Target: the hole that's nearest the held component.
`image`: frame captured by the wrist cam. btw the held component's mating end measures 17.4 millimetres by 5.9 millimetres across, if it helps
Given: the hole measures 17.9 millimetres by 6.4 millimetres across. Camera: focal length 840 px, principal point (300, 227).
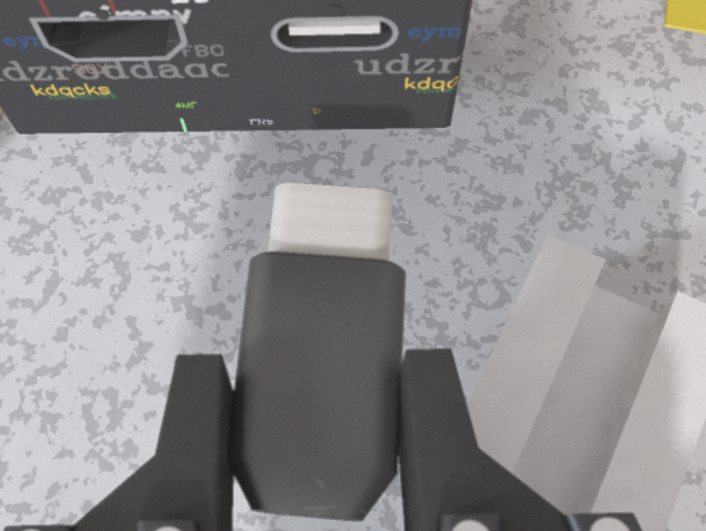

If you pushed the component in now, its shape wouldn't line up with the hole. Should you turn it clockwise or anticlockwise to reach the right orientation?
Turn it anticlockwise.
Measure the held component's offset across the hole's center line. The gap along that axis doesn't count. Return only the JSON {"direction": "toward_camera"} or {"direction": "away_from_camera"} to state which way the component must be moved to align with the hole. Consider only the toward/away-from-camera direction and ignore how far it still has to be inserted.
{"direction": "toward_camera"}
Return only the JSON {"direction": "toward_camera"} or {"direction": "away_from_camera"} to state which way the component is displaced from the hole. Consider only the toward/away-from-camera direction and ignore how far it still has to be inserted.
{"direction": "away_from_camera"}
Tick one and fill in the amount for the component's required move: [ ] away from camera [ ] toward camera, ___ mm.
Toward camera, 6.5 mm
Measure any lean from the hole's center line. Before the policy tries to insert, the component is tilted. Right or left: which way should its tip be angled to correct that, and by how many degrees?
Left, 4 degrees
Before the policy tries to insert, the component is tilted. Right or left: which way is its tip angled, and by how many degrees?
Right, 4 degrees
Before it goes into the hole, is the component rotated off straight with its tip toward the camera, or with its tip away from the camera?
It's rotated with its tip toward the camera.
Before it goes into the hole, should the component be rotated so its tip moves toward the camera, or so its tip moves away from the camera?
It should be rotated so its tip moves away from the camera.
